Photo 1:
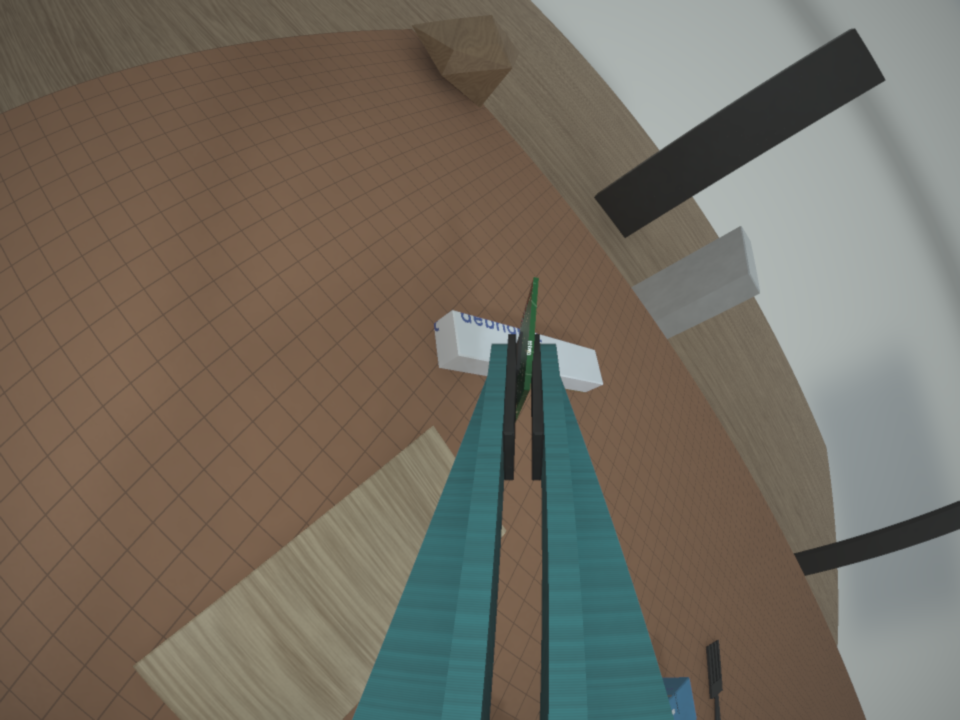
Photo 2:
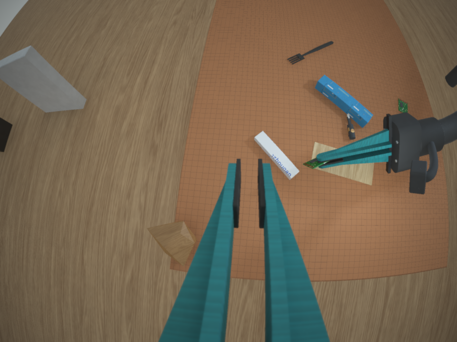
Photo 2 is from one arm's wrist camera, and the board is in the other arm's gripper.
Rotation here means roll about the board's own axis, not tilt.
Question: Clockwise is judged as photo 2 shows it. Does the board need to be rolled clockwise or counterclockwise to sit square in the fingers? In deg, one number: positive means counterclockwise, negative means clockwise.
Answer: -8.7
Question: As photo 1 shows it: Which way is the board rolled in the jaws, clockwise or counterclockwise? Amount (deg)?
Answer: 8.7° clockwise
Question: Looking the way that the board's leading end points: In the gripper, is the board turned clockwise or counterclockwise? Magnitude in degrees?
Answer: 8.7° clockwise
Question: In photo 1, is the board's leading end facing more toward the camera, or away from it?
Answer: Away
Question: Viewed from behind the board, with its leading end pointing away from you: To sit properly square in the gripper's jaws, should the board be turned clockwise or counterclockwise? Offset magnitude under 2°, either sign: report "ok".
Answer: Counterclockwise
